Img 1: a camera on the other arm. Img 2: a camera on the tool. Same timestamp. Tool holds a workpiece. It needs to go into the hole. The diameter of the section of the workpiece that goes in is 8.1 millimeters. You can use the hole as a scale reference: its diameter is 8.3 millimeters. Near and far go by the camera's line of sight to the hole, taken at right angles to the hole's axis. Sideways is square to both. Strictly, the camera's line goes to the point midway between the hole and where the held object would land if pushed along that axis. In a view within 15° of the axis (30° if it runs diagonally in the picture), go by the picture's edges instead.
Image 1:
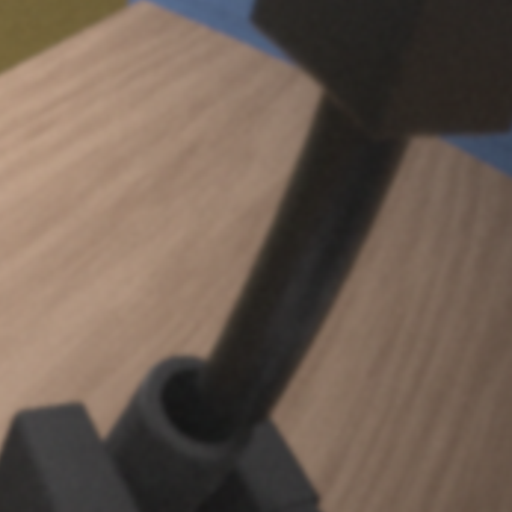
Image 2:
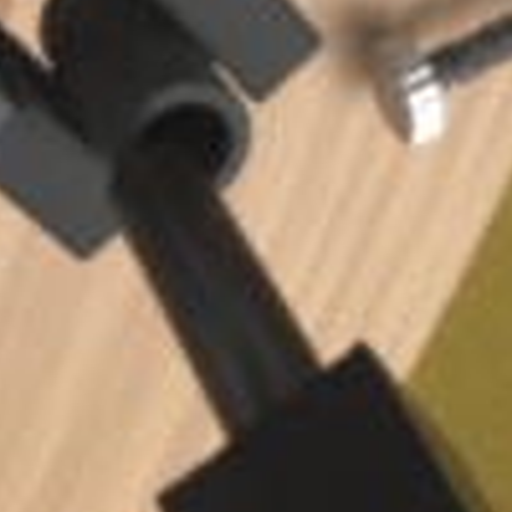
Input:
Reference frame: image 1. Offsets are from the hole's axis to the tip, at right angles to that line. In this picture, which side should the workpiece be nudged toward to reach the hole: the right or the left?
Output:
It should be nudged toward the left.
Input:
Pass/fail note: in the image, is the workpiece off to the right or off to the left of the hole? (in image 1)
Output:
Off to the right
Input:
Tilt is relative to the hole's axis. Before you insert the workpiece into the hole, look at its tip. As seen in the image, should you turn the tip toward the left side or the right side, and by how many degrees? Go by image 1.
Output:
The left side, 5 degrees
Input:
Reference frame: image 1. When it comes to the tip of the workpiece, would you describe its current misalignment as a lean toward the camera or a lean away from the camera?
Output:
Toward
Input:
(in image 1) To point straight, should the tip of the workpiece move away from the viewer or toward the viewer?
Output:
away
